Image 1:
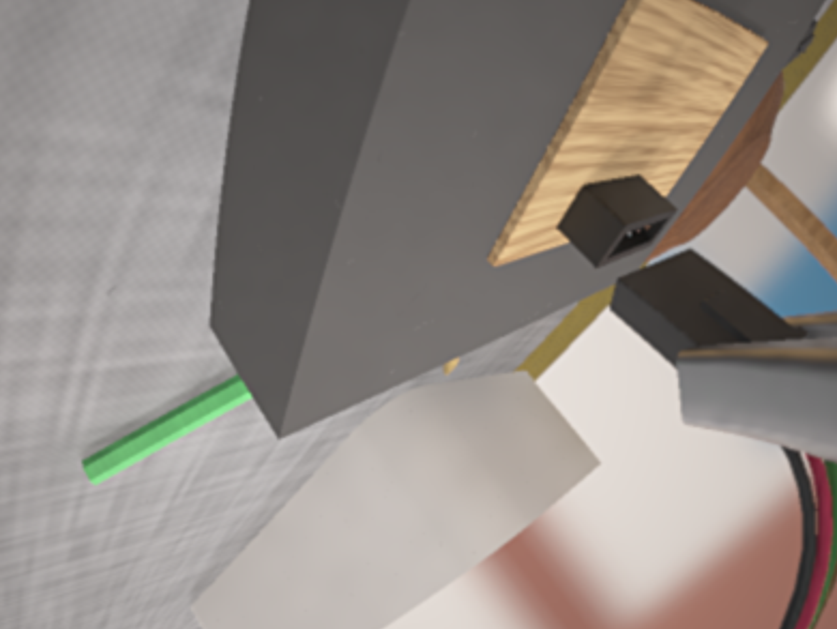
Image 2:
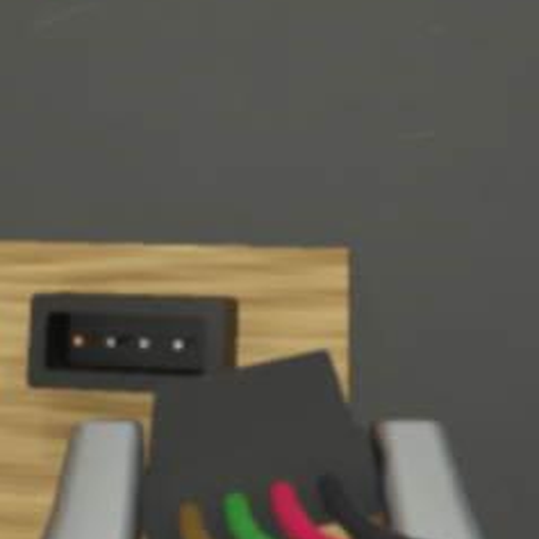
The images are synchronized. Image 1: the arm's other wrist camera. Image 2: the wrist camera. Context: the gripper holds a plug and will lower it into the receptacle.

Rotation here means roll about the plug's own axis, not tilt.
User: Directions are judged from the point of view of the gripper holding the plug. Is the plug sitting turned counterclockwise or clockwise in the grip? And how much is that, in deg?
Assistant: 12° counterclockwise
